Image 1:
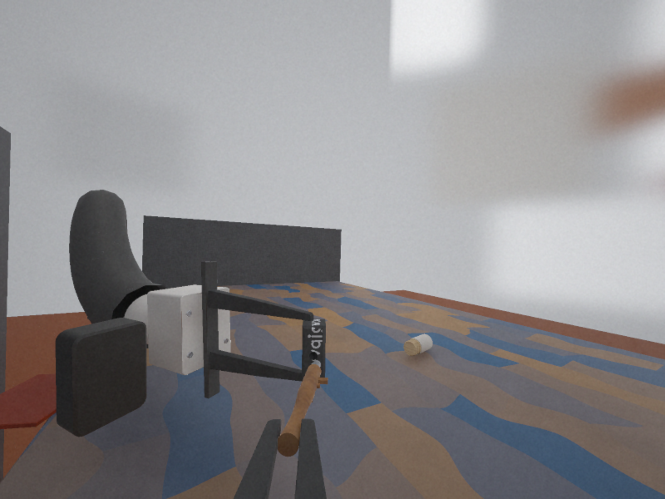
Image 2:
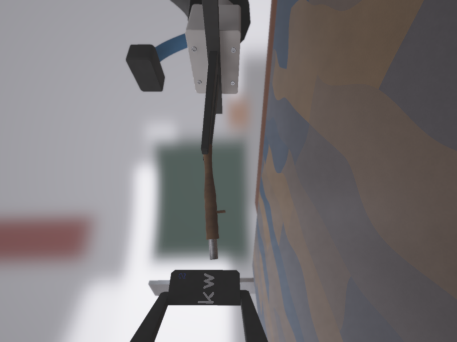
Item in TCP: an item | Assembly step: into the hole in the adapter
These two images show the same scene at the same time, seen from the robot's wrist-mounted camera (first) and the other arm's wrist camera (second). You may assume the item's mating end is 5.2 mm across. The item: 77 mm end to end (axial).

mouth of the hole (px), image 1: (313, 355)
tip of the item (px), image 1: (316, 364)
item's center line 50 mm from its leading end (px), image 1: (302, 404)
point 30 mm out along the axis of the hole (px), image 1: (312, 379)
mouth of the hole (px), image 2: (208, 269)
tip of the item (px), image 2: (213, 259)
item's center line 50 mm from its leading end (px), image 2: (209, 180)
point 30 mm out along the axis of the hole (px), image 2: (210, 218)
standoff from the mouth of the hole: 5.6 mm
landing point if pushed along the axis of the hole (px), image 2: (213, 269)
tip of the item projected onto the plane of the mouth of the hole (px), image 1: (316, 360)
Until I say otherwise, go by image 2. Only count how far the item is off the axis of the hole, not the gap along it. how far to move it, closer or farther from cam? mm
closer, 1.8 mm
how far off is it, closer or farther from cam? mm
farther, 1.8 mm
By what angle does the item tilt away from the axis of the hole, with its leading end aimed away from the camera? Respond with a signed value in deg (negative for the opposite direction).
+7
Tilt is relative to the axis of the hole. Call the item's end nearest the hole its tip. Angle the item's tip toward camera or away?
toward
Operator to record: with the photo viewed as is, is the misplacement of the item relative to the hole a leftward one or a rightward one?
Rightward
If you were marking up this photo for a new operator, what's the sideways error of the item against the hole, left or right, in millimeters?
Right, 3.1 mm
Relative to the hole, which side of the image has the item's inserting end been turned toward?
Right
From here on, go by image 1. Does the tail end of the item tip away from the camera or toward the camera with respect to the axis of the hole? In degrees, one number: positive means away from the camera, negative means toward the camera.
-6
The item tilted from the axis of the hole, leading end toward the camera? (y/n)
no
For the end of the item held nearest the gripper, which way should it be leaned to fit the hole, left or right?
right
